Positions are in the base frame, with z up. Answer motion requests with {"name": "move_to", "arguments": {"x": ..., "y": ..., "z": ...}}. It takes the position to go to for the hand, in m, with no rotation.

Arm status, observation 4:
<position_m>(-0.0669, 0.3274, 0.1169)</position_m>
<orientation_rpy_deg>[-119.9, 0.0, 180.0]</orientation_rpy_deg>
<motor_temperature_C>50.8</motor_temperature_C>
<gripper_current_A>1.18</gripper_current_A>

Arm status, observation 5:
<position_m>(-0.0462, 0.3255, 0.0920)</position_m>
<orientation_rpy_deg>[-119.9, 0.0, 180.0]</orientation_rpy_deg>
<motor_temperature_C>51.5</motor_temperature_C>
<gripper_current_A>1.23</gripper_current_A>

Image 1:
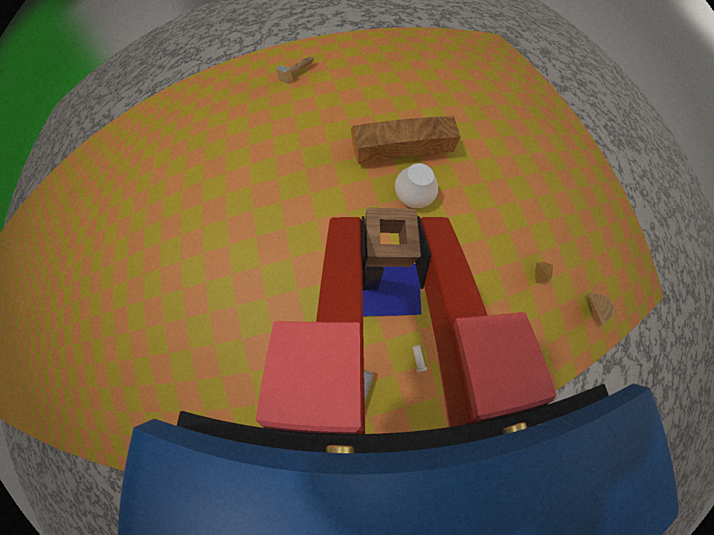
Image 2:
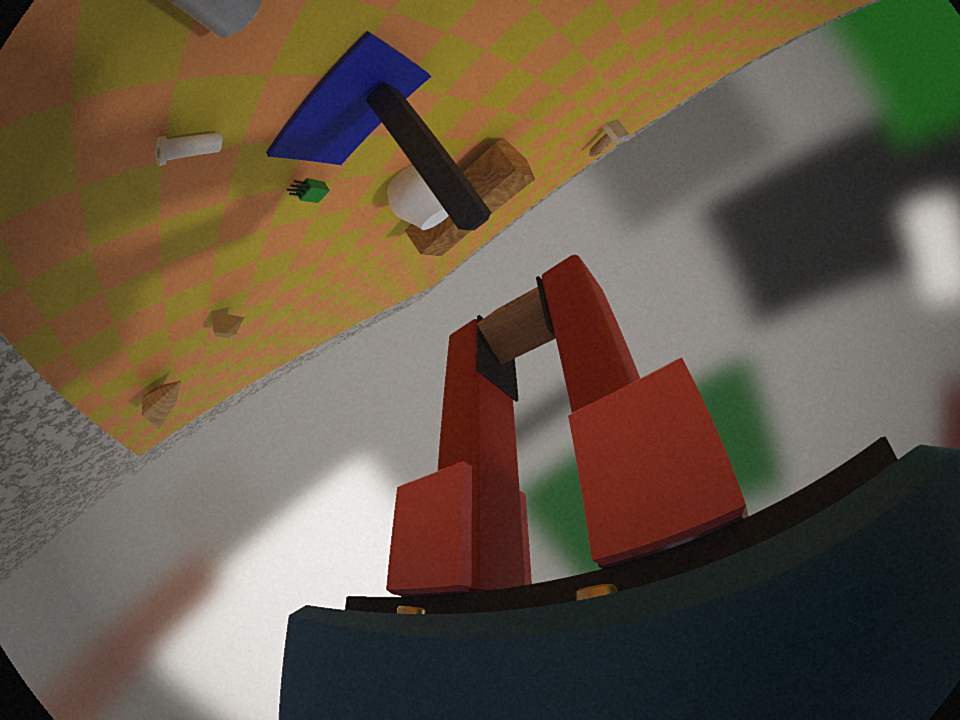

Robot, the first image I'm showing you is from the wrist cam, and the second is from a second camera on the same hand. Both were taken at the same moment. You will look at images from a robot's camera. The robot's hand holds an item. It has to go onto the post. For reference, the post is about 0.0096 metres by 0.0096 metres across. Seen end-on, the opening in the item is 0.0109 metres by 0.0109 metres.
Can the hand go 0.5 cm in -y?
{"name": "move_to", "arguments": {"x": -0.0462, "y": 0.3205, "z": 0.0920}}
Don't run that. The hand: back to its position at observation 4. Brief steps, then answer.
Now at (-0.0462, 0.3255, 0.0920)
Move by (-0.0207, 0.0019, 0.0249)
x: -0.0462 - 0.0207 = -0.0669
y: 0.3255 + 0.0019 = 0.3274
z: 0.0920 + 0.0249 = 0.1169
So: {"name": "move_to", "arguments": {"x": -0.0669, "y": 0.3274, "z": 0.1169}}
